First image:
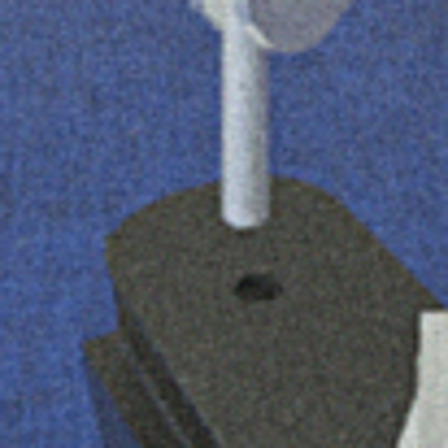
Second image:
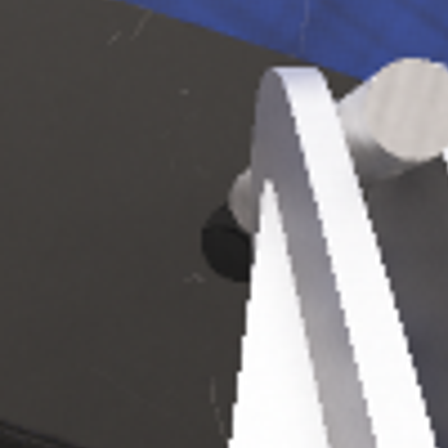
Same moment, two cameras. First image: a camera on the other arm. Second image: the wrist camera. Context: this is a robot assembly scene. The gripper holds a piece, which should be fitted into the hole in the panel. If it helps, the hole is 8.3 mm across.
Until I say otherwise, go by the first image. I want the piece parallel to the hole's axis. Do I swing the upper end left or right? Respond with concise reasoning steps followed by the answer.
Tip at (246, 215)
20 mm back along its center line: (245, 100)
If it were straight, that would be at (238, 103)
The difference has a component of 7.4 px right
At about 6.69 px/mm, that's 7.4 / 6.69 = 1.1 mm
Its upper end leans asin(1.1 / 20) = 3° that way, so its tip points left
Answer: Left
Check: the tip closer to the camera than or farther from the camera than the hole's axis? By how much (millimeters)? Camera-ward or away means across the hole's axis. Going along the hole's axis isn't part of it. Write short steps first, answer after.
The first image: tip at (246, 215), hole at (258, 287)
The second image: tip at (265, 201), hole at (241, 241)
Let g be the gap along the axis, d the offset away from the first image's camera, and s the offset to the right in the first image
s ≈ -1.1 mm
In the first image it looks 11.6 mm out along the axis: 0.8 g + 0.6 d = 11.6
In the second image it looks -1.0 mm across the axis (right is positive): 1.0 d + 0.07 s = -1.0
Solving: g = 15.2 mm, d = -0.9 mm
Answer: Closer, 0.9 mm
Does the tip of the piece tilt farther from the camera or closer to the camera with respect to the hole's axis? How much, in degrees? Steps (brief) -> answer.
If it were straight, the piece would be seen about 57° from end-on
It's seen about 60° from end-on
Its upper end leans 60 - 57 = 3° farther from the camera, so its tip points closer to the camera
Answer: Closer, 3°
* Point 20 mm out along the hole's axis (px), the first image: (251, 185)
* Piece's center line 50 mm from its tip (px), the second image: (384, 127)
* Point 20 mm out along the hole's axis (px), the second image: (274, 207)
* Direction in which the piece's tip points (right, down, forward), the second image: [-0.01, 0.09, 1.00]
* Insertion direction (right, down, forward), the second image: [-0.01, 0.17, 0.99]
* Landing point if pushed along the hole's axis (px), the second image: (241, 227)
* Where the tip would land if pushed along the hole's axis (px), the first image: (252, 291)
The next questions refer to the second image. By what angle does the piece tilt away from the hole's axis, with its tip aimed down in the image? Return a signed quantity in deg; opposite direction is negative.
-4
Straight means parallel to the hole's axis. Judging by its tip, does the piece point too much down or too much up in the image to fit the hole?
up
